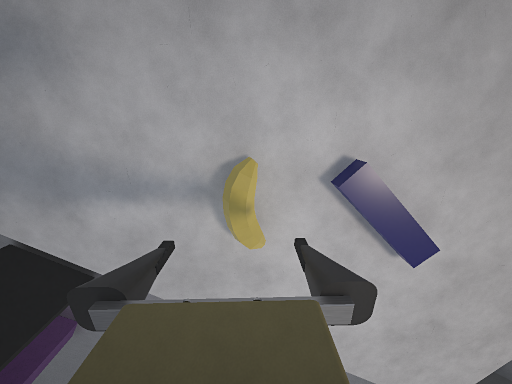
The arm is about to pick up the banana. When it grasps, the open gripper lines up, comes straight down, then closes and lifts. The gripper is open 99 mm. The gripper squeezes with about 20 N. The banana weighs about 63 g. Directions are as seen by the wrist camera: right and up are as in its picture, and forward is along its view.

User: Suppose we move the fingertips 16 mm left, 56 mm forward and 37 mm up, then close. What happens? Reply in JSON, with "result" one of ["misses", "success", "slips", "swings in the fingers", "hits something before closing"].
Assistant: {"result": "success"}

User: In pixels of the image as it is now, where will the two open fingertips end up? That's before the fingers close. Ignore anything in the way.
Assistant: (182, 197) and (270, 195)

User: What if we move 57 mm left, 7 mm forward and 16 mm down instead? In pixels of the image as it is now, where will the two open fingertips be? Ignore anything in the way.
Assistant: (112, 260) and (227, 258)

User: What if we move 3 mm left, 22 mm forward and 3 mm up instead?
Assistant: (182, 234) and (286, 232)

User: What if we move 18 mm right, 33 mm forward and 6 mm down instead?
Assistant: (206, 240) and (305, 238)

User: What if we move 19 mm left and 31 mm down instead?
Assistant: (151, 282) and (271, 279)

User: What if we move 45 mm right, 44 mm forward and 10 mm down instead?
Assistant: (235, 242) and (328, 240)

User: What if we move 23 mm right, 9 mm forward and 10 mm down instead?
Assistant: (205, 252) and (318, 250)

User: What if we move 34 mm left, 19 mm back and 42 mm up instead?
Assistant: (116, 193) and (253, 191)

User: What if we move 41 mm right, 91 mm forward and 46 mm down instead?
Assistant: (236, 260) and (311, 258)
